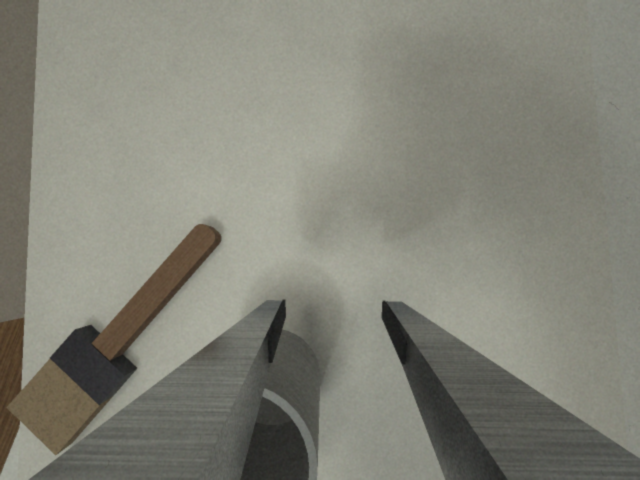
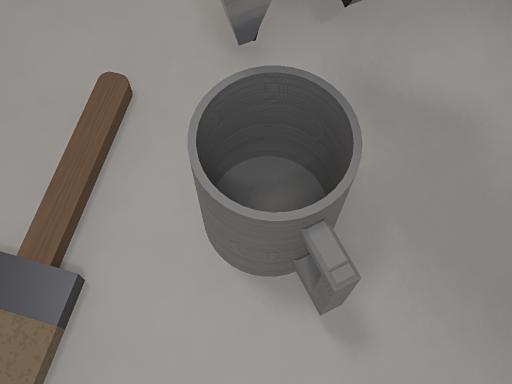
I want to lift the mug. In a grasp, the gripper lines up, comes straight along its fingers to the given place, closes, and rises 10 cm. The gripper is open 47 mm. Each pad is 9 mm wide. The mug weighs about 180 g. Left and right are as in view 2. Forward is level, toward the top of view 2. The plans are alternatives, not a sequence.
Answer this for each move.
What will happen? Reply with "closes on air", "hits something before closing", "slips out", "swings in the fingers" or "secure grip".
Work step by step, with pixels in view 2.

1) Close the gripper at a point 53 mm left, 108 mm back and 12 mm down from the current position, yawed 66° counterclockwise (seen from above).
Open fingertips: (178, 187) and (173, 294)
Their height above the table: 56 mm
Way in: a finger hits the mug at (198, 159).
Answer: hits something before closing

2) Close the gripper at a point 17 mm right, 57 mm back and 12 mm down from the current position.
Open fingertips: (289, 152) and (380, 115)
Their height above the table: 55 mm
Way in: clear.
The fingers overlap it by 30 mm from their tips.
Width at the pads: 4 mm
Once gripped, the pads press on it about 10° from head-on.
Weight: about 180 g
Center of mass: (277, 196)
The pads can hold that.
Answer: secure grip

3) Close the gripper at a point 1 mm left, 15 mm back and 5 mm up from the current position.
Open fingertips: (248, 53) and (340, 18)
Their height above the table: 72 mm
Way in: clear.
Between the pads: nothing. They close 9 mm to the side of it.
Answer: closes on air
